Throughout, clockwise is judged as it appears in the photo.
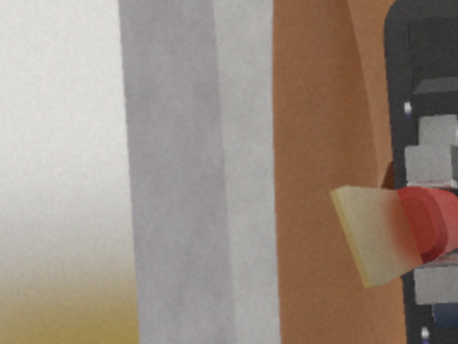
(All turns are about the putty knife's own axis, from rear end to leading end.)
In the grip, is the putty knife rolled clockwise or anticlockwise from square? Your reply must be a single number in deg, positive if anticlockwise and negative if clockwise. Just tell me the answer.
15.7
